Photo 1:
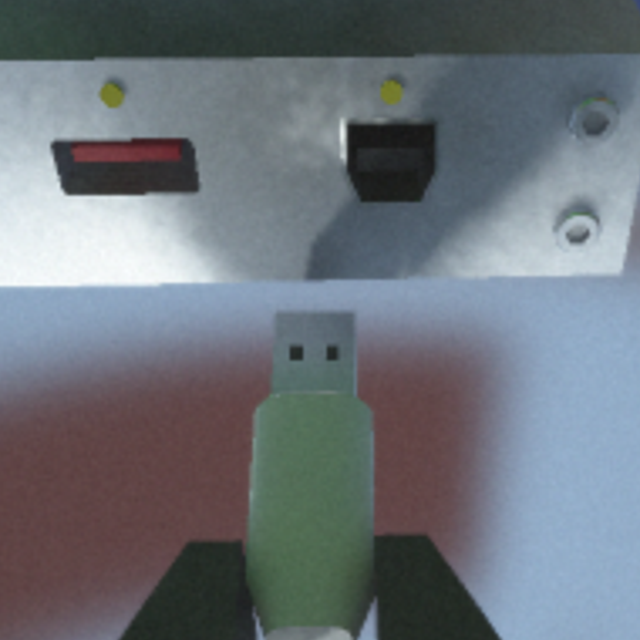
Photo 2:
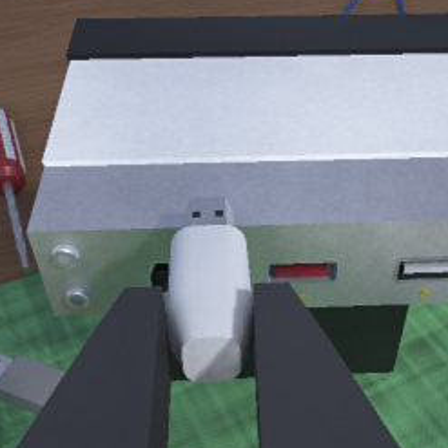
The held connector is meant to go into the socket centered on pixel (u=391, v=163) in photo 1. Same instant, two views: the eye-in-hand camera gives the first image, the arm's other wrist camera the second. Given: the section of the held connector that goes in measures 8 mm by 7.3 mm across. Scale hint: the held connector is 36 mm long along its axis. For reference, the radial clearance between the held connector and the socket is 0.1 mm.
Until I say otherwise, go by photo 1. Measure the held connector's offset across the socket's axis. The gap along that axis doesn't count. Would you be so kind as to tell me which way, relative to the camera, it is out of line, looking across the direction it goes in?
Away from the camera
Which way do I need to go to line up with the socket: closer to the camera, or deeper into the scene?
Closer to the camera.
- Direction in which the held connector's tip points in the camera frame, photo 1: [-0.03, -0.86, 0.52]
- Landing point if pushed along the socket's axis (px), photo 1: x=317, y=320
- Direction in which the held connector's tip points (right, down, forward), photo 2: [-0.08, -0.59, 0.80]
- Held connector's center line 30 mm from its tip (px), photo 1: x=311, y=589
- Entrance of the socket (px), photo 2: x=172, y=277
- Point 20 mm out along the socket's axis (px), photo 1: x=403, y=282
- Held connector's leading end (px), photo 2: x=208, y=216
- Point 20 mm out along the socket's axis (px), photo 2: x=167, y=364
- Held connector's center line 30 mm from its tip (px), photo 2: x=211, y=331
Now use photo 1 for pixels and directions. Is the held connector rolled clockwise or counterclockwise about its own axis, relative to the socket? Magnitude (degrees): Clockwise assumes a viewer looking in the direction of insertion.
0°
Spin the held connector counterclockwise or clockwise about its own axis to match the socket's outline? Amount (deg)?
0°
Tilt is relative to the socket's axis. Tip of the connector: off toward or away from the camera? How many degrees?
Toward, 11°
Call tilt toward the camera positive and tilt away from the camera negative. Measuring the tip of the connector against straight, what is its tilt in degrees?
+11°
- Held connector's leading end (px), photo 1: x=317, y=336
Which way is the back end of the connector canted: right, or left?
It's canted left.
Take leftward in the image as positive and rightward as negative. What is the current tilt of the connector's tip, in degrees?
-2°
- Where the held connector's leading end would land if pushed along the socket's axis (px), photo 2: x=209, y=205
